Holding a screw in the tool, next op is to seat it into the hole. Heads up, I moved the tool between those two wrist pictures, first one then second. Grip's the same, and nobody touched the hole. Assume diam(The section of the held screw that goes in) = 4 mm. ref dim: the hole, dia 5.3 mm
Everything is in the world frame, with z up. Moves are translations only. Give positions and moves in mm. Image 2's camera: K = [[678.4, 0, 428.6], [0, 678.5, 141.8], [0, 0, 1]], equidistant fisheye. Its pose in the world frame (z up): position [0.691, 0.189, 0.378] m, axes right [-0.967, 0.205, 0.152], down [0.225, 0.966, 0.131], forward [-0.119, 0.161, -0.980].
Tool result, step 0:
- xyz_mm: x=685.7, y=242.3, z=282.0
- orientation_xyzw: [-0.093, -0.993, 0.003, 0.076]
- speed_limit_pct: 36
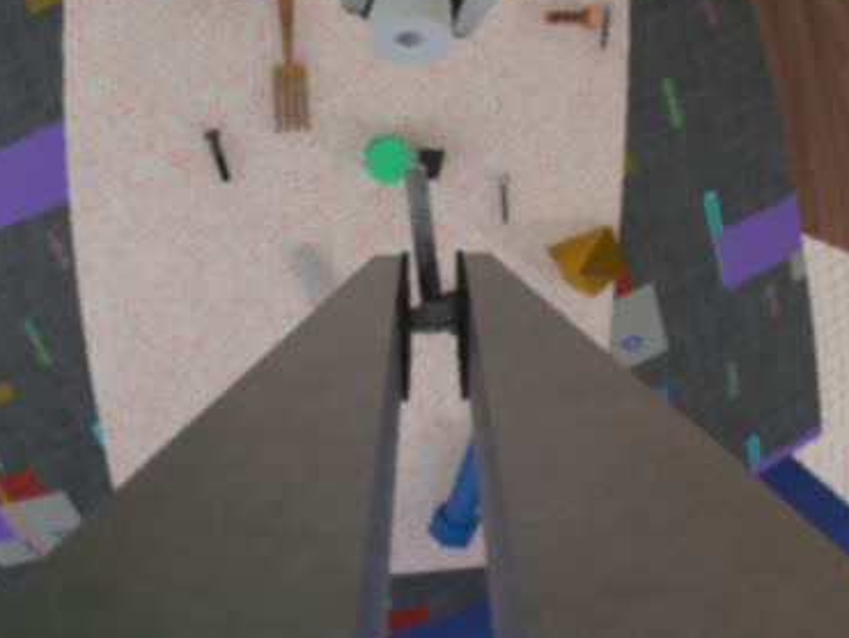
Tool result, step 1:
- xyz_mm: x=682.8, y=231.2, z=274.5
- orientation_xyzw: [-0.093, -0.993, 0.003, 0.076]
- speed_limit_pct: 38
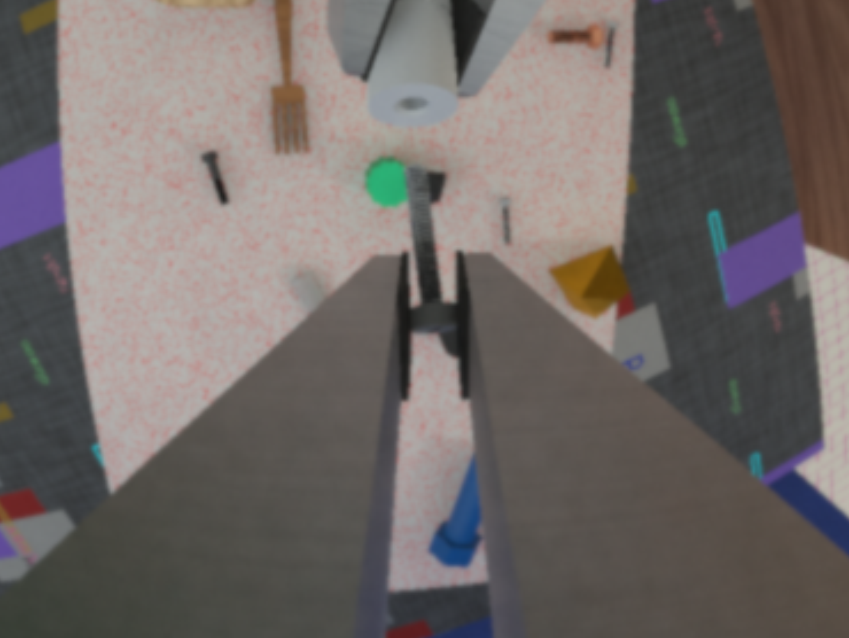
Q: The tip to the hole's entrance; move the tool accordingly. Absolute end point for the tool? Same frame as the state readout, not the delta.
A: x=680.4, y=221.2, z=269.9

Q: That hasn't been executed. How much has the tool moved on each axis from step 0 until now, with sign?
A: x=-2.9, y=-11.1, z=-7.5

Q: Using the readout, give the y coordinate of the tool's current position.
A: 231.2
